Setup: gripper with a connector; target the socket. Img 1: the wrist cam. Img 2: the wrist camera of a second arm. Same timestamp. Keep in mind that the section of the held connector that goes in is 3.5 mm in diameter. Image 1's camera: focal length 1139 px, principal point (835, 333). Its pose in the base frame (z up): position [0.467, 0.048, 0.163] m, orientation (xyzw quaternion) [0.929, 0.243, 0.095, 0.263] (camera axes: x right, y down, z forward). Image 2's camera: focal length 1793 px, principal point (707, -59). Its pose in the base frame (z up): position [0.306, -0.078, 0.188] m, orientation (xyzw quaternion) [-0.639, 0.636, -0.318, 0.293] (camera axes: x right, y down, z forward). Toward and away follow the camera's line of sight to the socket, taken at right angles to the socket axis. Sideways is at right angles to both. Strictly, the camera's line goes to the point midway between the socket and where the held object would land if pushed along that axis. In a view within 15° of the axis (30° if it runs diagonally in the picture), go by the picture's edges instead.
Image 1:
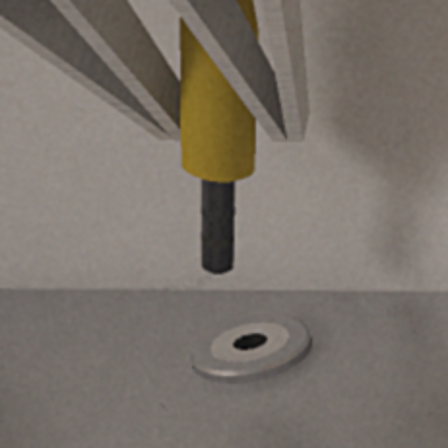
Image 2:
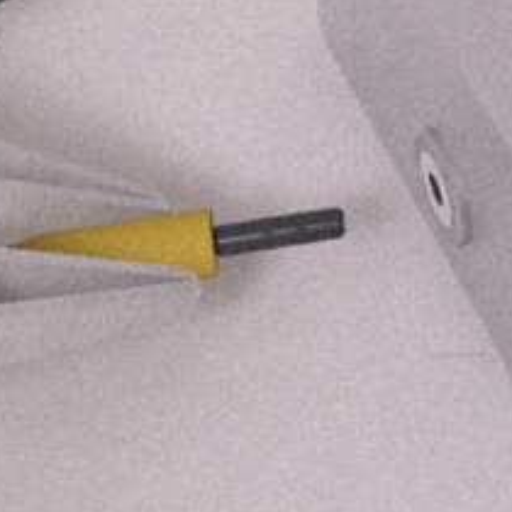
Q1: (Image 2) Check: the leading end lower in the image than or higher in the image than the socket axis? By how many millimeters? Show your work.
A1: Leading end at (344, 221), socket at (436, 189)
Gap along the axis ≈ 11.1 mm
Pushed straight in, it lands at (438, 188)
Its miss has a component of 0.4 px toward the top of the picture
Scale that way ≈ 8.91 px/mm
Offset = 0.4 / 8.91 = 0.0 mm
So: 0.0 mm
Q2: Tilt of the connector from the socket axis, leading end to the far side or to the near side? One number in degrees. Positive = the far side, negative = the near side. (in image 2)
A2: -9
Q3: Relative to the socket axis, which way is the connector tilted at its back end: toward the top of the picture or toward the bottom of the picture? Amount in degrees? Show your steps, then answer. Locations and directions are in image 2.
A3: Leading end at (344, 221)
20 mm back along its center line: (156, 251)
If it were straight, that would be at (163, 285)
The difference has a component of 35.5 px toward the top of the picture
At about 9.42 px/mm, that's 35.5 / 9.42 = 3.8 mm
Its back end leans asin(3.8 / 20) = 11° that way, so its leading end points toward the bottom of the picture
So: 11° up
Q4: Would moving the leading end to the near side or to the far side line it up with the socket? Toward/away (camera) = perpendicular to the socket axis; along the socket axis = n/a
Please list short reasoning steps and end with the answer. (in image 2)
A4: Image 2: leading end at (344, 221), socket at (436, 189)
Image 1: leading end at (217, 269), socket at (250, 341)
Let g be the gap along the axis, d the offset away from image 2's camera, and s the offset downward in image 2
s ≈ 0.0 mm
In image 2 it looks 10.5 mm out along the axis: 0.98 g + 0.22 d = 10.5
In image 1 it looks -1.3 mm across the axis (right is positive): 0.94 d - 0.35 s = -1.3
Solving: g = 11.0 mm, d = -1.4 mm
So: far side
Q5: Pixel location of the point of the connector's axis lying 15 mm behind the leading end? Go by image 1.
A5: (218, 158)
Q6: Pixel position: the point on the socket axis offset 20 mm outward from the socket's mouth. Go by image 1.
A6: (209, 198)
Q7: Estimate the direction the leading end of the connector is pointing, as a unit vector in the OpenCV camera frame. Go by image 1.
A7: [-0.28, 0.81, 0.51]
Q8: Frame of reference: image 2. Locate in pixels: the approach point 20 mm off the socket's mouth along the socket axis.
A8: (264, 250)
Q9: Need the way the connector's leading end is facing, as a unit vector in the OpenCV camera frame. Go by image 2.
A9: [0.97, -0.12, 0.22]
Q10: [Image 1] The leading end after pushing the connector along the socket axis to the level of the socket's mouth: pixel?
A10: (240, 346)
